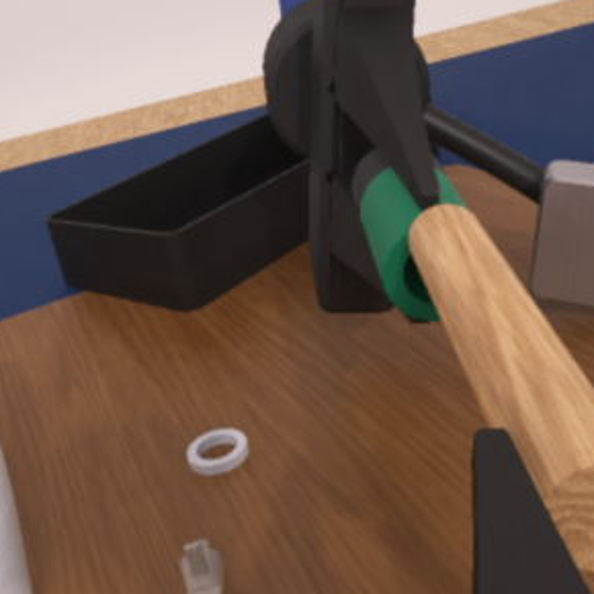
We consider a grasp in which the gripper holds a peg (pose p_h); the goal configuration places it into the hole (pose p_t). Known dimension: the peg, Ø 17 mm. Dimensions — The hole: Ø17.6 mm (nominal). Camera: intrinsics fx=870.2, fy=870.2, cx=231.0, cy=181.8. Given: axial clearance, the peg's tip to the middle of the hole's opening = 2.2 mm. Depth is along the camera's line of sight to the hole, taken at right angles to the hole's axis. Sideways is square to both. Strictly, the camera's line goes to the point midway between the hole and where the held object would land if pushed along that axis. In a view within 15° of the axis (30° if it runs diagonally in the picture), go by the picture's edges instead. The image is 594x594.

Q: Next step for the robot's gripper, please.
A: Tilt the peg's tail end 2° away from the camera, pivoting on its tip. Move the peg 4.7 mm left and 8.9 mm away from the camera. Then guide it straight in.
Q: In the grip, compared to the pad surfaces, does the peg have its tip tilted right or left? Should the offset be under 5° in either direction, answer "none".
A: none
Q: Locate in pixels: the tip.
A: [444, 238]
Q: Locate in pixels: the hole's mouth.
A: [439, 272]
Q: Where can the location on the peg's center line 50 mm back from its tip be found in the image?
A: [504, 344]
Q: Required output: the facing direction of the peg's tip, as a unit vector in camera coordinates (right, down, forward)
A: [0.02, -0.32, 0.95]
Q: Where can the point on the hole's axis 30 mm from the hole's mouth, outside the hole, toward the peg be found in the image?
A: [471, 337]
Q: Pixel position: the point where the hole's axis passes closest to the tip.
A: [441, 276]
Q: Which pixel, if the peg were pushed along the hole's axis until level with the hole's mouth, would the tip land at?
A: [442, 234]
